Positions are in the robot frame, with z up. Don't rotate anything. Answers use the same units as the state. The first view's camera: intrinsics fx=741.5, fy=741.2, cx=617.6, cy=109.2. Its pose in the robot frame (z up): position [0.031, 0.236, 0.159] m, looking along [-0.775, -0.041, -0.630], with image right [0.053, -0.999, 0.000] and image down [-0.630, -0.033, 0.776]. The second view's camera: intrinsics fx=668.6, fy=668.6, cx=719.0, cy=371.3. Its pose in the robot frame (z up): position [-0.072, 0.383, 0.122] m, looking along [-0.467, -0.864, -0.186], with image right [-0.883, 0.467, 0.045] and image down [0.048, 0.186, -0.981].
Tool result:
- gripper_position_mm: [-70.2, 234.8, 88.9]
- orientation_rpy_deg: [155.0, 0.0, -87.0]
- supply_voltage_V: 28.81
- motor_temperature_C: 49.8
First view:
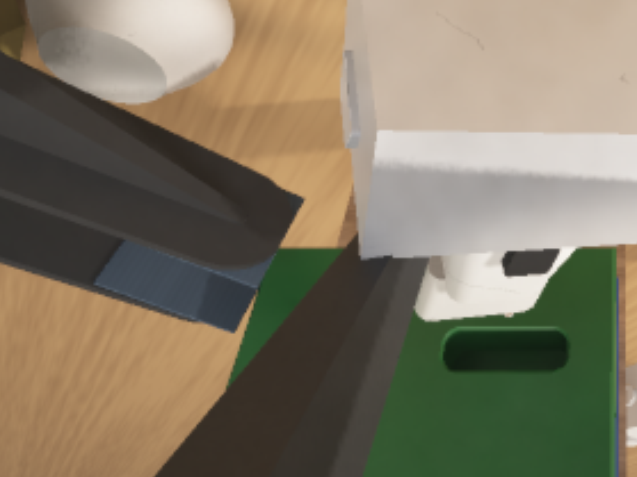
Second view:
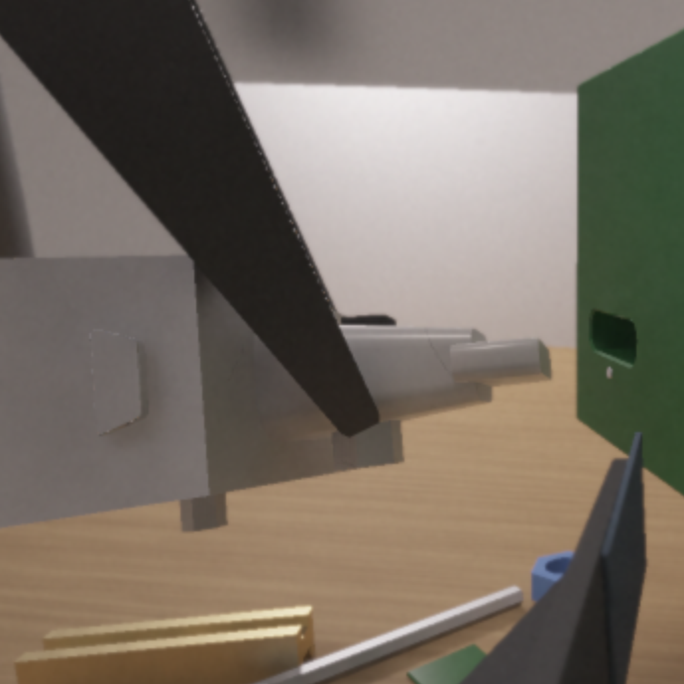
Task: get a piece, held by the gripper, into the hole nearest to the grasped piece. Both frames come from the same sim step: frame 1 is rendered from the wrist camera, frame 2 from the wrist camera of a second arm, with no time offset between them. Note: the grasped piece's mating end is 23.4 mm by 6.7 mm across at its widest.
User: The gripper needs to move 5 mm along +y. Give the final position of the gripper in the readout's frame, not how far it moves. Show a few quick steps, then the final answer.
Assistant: Now at [-70.2, 234.8, 88.9]
Move by [0.0, 5.0, 0.0]
x: -70.2 + 0.0 = -70.2
y: 234.8 + 5.0 = 239.8
z: 88.9 + 0.0 = 88.9
=> [-70.2, 239.8, 88.9]

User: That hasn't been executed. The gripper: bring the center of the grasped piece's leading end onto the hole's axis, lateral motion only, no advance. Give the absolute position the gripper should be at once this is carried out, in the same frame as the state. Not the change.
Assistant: [-70.0, 230.4, 92.4]
